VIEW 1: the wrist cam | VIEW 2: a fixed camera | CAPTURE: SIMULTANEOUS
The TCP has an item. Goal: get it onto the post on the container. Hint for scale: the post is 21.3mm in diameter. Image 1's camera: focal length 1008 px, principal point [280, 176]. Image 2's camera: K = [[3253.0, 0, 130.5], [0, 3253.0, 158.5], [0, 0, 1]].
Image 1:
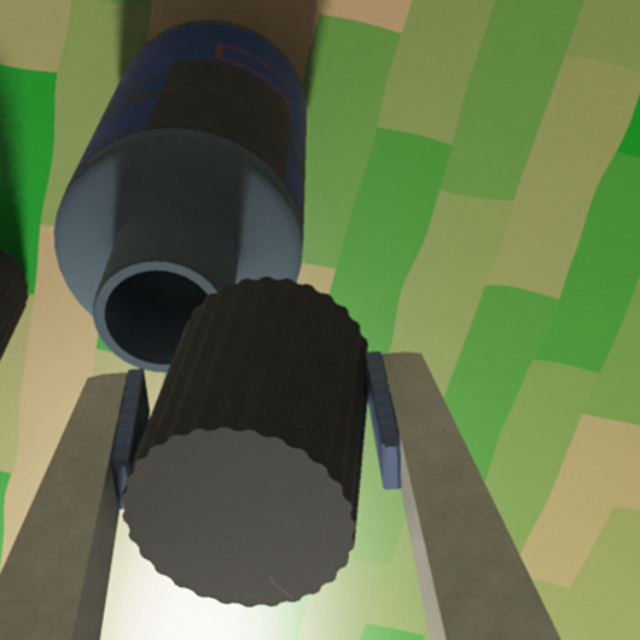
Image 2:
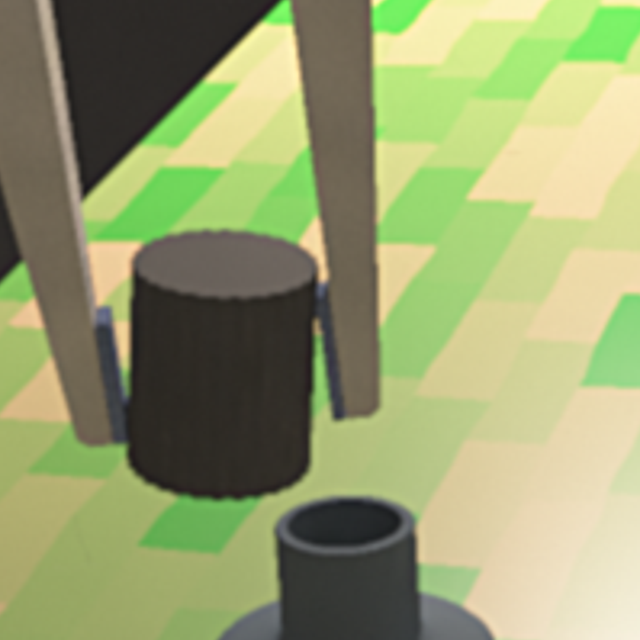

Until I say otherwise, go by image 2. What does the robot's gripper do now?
Tilt the item's back end 6° left, pivoting on its leading end. Shift the item 18 mm right and 1 mm towards the camera. Then push it straight on.

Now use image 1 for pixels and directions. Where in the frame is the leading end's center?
[275, 358]

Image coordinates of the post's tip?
[160, 318]

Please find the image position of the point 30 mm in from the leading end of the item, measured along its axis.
[239, 510]

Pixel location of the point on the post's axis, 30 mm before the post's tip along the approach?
[127, 451]

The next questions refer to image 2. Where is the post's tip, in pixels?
[344, 523]

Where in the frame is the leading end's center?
[218, 461]

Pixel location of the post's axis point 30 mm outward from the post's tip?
[332, 336]

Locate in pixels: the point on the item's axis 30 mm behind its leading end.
[224, 273]

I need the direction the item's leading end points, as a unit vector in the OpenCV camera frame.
[-0.02, 0.94, 0.33]

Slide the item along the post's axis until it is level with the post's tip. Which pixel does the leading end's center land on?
[223, 528]

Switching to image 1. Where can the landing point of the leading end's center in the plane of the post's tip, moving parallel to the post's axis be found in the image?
[277, 316]
